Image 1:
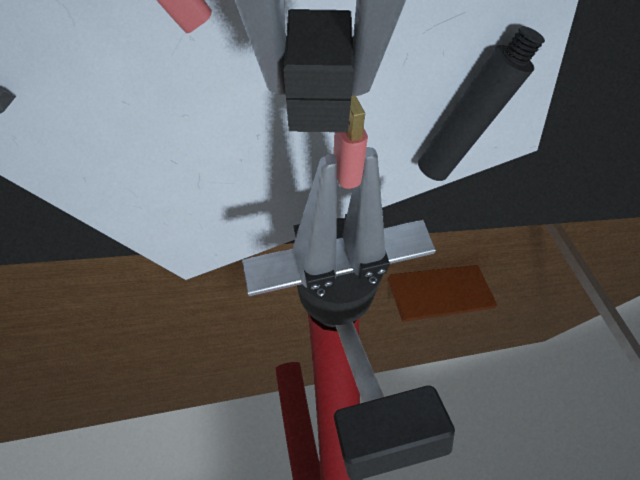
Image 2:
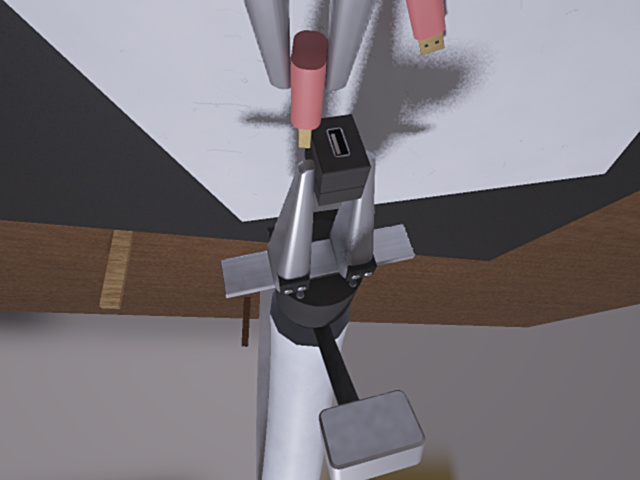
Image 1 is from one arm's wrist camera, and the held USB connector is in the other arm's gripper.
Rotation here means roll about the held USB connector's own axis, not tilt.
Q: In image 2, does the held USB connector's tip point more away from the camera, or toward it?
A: away
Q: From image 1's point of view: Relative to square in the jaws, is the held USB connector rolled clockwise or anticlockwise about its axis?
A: anticlockwise
